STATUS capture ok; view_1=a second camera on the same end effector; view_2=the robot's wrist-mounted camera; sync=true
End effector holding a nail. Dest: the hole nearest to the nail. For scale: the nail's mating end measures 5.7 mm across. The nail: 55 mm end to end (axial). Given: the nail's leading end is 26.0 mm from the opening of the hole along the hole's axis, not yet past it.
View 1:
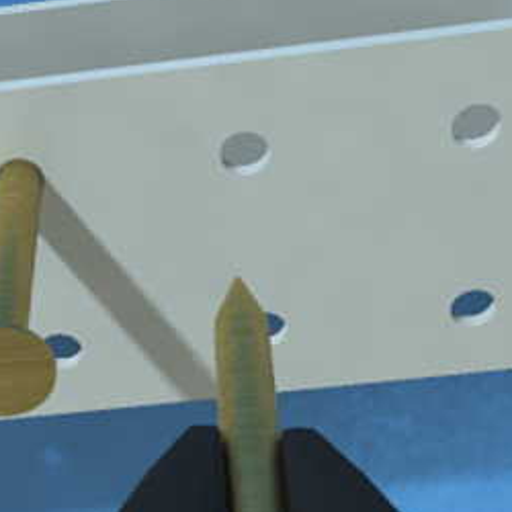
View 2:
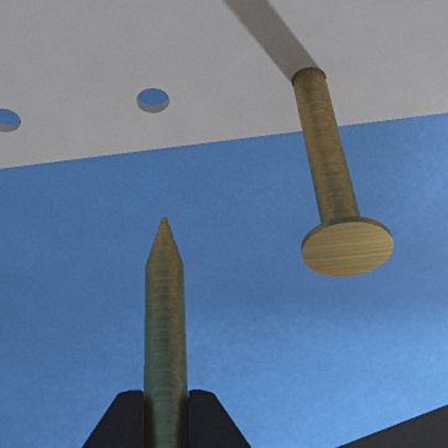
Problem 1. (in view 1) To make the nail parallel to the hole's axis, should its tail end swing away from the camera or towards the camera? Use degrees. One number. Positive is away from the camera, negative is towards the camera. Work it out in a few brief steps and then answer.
If it were straight, the nail would be seen about 37° from end-on
It's seen about 33° from end-on
Its tail end leans 37 - 33 = 4° towards the camera, so its tip points away from the camera
Final answer: 4
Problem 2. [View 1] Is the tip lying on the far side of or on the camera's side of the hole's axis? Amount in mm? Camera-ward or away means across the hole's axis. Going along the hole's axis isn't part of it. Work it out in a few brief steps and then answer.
View 1: tip at (237, 280), hole at (244, 153)
View 2: tip at (164, 218), hole at (152, 100)
Let g be the gap along the axis, d the offset away from view 1's camera, and s the offset to the right in view 1
s ≈ -1.8 mm
In view 1 it looks 13.2 mm out along the axis: 0.54 g + 0.84 d + 0.01 s = 13.2
In view 2 it looks 18.1 mm out along the axis: 0.68 g - 0.73 d + 0.11 s = 18.1
Solving: g = 25.9 mm, d = -0.9 mm
Final answer: camera's side, 0.9 mm
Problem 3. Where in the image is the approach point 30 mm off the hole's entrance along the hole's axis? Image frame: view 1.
(256, 308)
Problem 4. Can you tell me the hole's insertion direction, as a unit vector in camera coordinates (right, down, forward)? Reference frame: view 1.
[0.01, -0.70, 0.71]
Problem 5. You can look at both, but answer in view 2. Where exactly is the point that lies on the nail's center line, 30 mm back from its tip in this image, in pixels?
(165, 417)
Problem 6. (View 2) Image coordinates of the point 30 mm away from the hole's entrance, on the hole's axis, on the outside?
(151, 236)
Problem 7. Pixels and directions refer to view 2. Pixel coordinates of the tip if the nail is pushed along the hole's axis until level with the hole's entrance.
(163, 103)
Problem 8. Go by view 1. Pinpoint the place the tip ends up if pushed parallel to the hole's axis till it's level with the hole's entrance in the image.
(229, 148)
